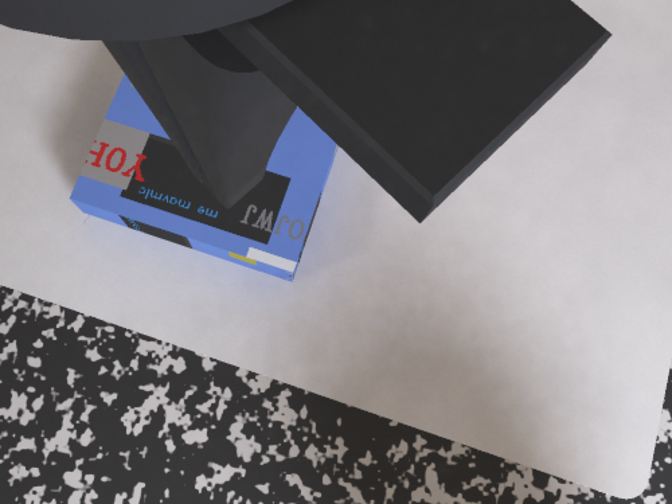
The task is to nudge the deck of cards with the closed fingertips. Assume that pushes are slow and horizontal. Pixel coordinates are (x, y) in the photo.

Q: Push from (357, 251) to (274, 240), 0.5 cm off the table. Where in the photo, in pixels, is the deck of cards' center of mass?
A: (211, 168)

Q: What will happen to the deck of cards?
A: It slides, and turns clockwise by about 15° (seen from above).
